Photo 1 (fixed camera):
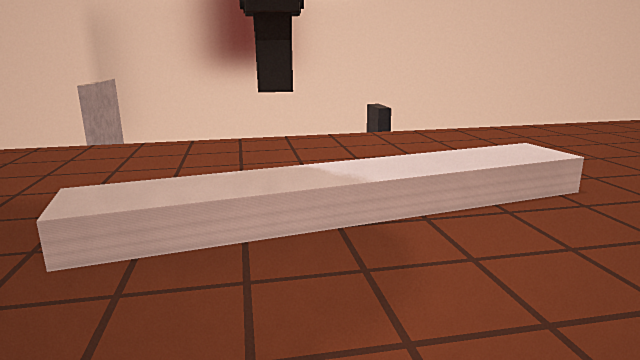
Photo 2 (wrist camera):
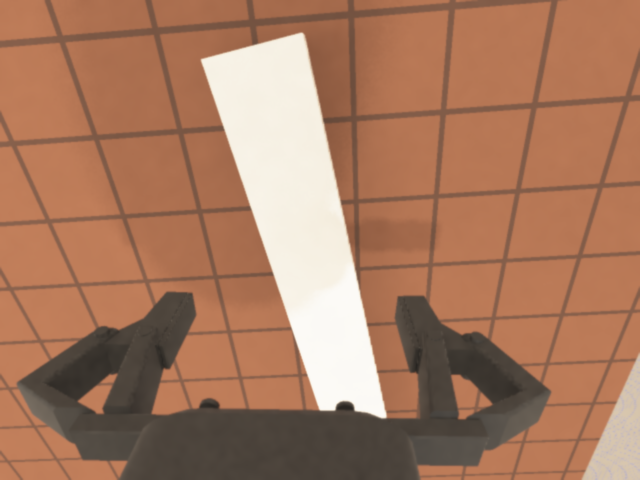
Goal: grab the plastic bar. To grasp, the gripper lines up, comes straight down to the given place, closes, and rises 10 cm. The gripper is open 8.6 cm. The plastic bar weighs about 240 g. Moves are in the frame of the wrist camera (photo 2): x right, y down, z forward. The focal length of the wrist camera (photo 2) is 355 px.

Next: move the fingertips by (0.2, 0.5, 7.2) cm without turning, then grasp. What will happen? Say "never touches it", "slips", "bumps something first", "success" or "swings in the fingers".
success

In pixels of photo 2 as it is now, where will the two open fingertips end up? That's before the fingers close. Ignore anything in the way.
(239, 290) and (375, 293)

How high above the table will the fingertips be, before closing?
0.8 cm

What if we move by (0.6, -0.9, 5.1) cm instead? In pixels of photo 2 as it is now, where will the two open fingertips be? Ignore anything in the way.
(236, 271) and (386, 273)

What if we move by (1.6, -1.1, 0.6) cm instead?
(236, 275) and (429, 278)

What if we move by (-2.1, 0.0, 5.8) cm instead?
(194, 286) and (340, 288)

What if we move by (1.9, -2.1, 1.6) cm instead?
(247, 253) and (428, 256)

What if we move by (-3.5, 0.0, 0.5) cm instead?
(118, 301) and (313, 304)

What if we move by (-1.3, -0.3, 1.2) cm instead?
(175, 292) and (362, 295)
